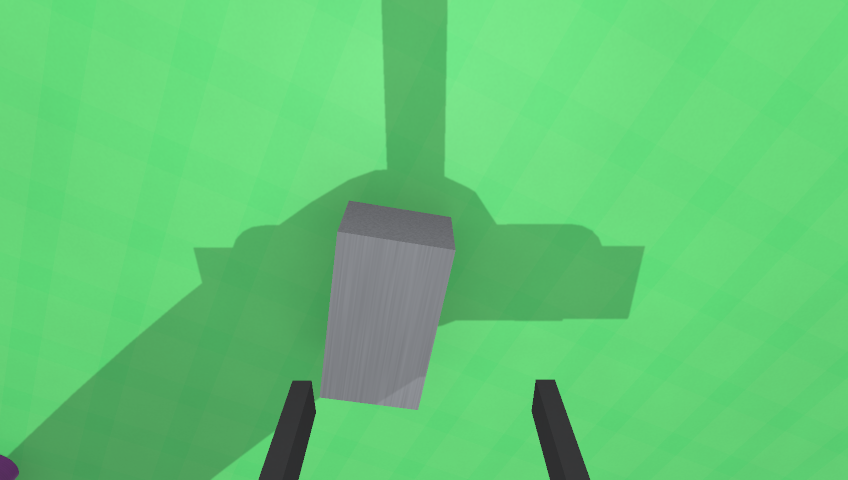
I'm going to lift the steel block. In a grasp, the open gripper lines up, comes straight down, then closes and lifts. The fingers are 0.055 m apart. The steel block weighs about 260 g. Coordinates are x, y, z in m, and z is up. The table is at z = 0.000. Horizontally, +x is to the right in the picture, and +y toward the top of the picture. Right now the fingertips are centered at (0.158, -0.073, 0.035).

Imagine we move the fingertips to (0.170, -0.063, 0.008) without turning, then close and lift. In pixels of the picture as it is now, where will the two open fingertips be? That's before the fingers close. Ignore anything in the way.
(370, 299) and (557, 298)

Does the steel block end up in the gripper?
No.

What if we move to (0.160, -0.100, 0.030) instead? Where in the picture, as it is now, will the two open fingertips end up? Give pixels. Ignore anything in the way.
(334, 449) and (525, 448)
